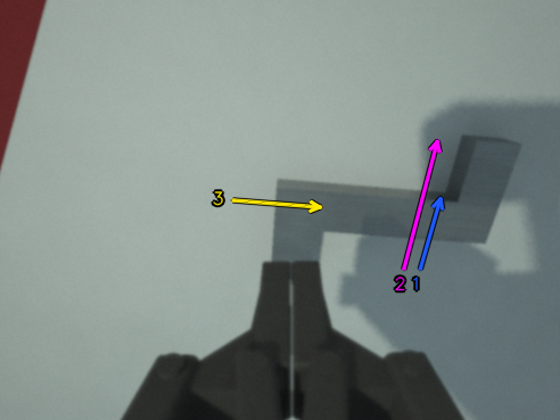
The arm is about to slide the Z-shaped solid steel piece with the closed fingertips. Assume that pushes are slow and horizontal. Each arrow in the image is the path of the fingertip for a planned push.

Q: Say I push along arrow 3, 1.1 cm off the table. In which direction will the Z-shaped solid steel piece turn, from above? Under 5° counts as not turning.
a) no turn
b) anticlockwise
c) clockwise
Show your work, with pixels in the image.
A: The push goes from [233, 200] to [319, 207].
In the image, it goes mostly right.
The center of mass is at [381, 211].
The push's line passes through the center of mass.
Pushing right, through the center of mass, slides it with almost no turn.
Answer: a
